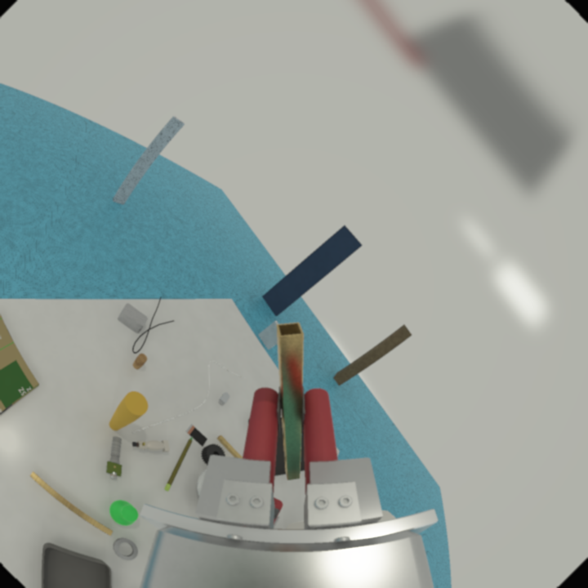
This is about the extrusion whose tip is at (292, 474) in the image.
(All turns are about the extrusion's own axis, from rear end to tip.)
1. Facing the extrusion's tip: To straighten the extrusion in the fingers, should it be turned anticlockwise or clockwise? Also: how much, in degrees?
Anticlockwise, 10 degrees
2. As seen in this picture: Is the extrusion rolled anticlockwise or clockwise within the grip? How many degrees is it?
Anticlockwise, 10 degrees
